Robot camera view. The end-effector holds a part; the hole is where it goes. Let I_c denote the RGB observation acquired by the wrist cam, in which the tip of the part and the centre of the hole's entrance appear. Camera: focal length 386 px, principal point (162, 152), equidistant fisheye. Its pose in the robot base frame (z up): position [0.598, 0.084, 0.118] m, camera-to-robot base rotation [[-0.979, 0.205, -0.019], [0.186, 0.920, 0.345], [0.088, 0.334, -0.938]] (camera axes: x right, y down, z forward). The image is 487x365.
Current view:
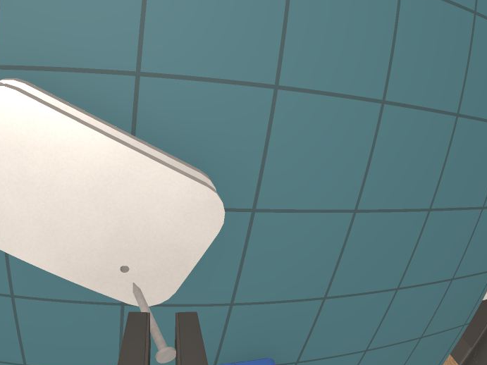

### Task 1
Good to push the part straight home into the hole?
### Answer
No. Swing the part's tail end 15° to the left and 4° nearer to the camera, pivoting on its tip. Shift the part 3 mm to the left and 2 mm nearer to the camera. Then push it straight in.
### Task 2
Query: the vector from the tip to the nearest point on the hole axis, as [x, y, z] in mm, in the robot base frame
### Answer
[2.4, -2.1, 0.0]
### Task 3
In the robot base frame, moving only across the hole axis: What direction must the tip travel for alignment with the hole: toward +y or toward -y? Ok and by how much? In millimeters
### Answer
2 mm -y
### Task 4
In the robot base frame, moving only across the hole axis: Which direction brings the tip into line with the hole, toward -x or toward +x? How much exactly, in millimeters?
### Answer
2 mm +x
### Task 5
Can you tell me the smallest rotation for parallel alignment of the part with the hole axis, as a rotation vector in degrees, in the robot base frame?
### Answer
[7, 14, 0]
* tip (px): (133, 283)
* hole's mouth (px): (124, 269)
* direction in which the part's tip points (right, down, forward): [-0.34, -0.39, 0.86]
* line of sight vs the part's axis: 45°
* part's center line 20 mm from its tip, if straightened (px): (135, 326)
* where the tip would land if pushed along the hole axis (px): (132, 272)
